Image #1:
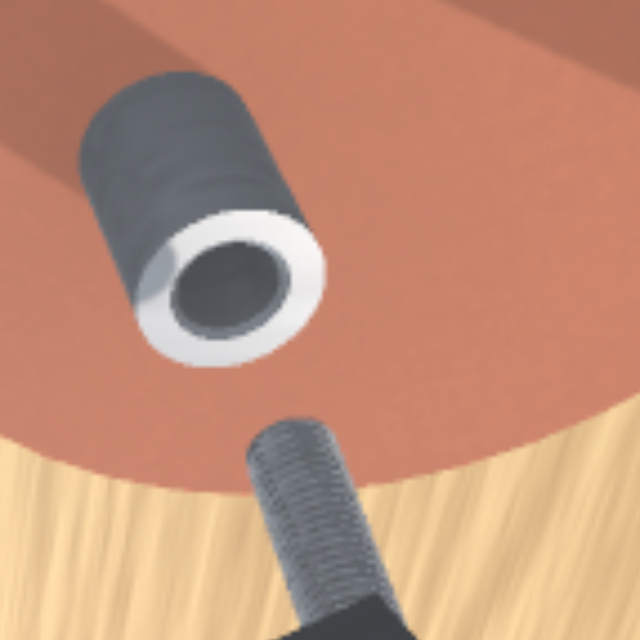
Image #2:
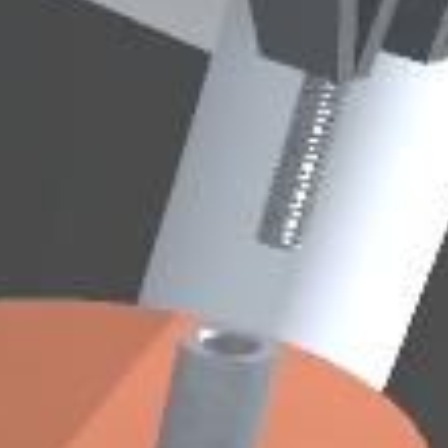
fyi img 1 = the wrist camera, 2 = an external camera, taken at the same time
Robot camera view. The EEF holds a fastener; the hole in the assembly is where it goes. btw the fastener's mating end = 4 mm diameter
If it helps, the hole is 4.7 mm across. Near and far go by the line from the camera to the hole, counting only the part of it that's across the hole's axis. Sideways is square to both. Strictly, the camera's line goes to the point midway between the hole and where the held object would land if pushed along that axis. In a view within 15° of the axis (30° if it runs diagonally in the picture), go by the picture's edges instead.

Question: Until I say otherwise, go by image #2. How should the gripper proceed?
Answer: Tilt the fastener's back end 3° left, pivoting on its tip. Move the fastener 2 mm left and 1 mm towards the camera. Then push it straight in.

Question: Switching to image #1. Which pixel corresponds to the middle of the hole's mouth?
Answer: [230, 290]

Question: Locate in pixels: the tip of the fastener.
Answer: [289, 449]

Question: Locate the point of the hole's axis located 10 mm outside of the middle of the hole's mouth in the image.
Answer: [287, 414]

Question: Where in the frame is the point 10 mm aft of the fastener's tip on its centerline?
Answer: [344, 602]

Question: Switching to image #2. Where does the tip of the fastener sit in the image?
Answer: [278, 240]

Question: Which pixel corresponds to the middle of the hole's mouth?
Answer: [229, 342]

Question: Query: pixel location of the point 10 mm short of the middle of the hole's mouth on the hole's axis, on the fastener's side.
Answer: [253, 236]

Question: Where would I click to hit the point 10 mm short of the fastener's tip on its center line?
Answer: [312, 130]

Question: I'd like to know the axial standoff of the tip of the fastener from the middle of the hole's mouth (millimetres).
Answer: 9

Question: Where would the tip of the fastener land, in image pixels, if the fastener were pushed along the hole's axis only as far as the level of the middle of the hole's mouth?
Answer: [255, 339]

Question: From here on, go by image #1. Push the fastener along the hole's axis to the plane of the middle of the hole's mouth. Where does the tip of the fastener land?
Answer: [237, 332]
